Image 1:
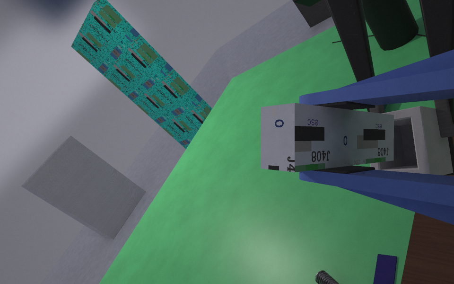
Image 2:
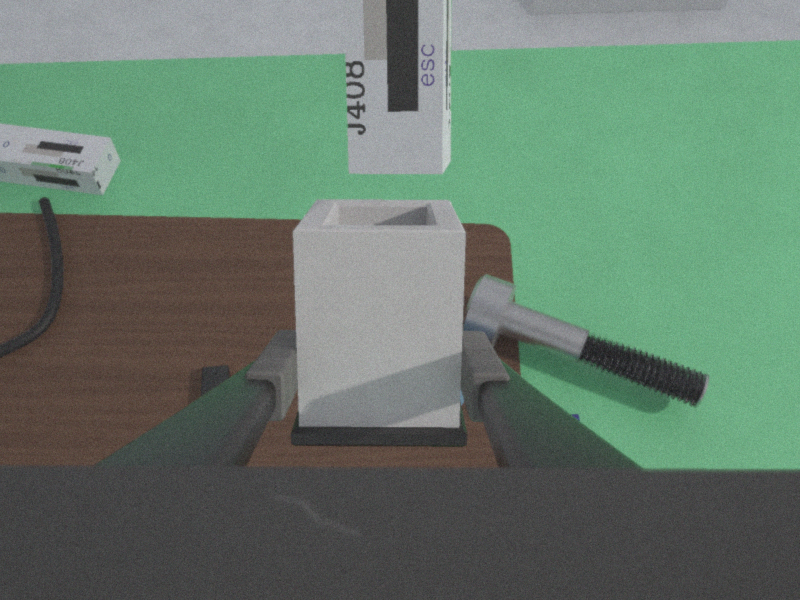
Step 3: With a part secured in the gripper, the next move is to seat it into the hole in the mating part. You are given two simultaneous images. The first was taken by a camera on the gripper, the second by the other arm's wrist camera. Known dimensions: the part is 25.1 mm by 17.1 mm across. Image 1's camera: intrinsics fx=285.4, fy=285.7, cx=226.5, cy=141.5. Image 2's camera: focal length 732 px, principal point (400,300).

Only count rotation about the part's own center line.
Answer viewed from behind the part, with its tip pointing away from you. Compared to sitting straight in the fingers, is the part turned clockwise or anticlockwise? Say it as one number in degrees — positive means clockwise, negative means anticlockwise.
0
